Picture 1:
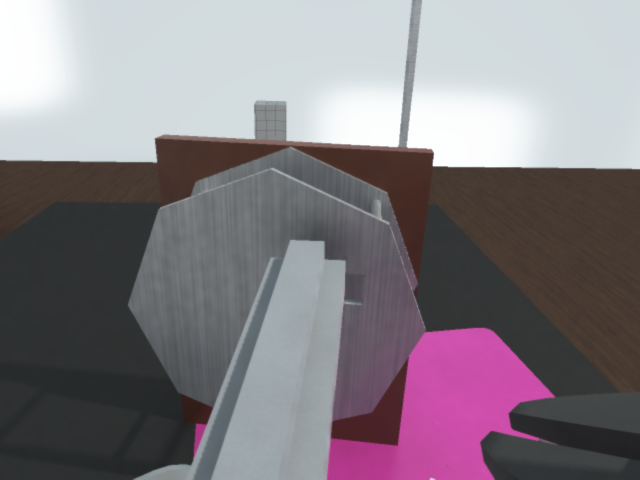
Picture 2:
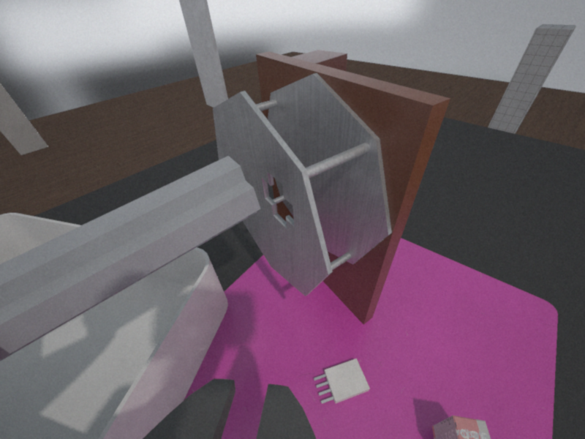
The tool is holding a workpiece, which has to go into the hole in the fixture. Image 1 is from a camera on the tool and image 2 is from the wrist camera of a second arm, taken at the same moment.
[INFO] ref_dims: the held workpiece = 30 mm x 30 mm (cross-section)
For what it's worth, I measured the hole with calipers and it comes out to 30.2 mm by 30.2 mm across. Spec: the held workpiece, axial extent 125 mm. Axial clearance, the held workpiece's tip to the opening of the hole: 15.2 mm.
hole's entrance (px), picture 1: [328, 287]
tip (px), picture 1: [308, 273]
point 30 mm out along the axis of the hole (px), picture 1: [320, 323]
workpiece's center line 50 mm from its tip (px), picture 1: [288, 358]
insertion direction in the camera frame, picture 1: [0.11, -0.38, 0.92]
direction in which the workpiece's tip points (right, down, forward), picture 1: [0.10, -0.47, 0.87]
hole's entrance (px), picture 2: [277, 201]
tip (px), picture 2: [243, 185]
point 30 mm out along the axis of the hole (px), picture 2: [228, 224]
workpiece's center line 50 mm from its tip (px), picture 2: [148, 235]
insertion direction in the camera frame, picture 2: [0.82, -0.42, 0.39]
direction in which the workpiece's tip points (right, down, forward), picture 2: [0.80, -0.50, 0.32]
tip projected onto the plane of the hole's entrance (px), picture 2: [268, 175]
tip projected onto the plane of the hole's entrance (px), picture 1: [312, 257]

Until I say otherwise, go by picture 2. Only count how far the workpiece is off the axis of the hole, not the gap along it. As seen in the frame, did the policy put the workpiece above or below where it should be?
Above

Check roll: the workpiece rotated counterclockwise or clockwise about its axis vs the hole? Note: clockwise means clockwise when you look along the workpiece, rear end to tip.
counterclockwise

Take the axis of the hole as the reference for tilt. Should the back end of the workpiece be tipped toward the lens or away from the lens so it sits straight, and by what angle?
Toward the lens, 3°

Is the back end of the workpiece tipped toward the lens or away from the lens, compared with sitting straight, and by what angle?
Away from the lens, 3°

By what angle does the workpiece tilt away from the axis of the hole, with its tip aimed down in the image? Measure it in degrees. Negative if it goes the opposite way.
-5

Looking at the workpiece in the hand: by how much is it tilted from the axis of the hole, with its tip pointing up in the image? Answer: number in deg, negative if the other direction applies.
5

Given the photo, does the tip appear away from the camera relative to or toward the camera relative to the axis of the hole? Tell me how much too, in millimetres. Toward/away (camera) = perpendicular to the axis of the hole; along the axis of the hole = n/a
toward, 3 mm

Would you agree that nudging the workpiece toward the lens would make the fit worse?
Yes

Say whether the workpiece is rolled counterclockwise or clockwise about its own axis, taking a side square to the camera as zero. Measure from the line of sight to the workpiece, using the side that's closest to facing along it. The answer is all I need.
clockwise

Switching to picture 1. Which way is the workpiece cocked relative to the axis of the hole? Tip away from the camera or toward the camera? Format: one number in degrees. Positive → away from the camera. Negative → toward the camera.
-6
